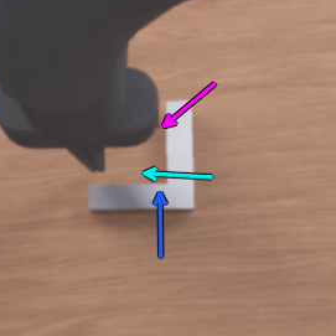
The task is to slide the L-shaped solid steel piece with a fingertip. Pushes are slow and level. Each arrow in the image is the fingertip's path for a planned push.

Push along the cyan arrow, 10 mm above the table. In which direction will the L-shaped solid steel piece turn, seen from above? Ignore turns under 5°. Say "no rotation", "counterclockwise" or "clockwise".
no rotation
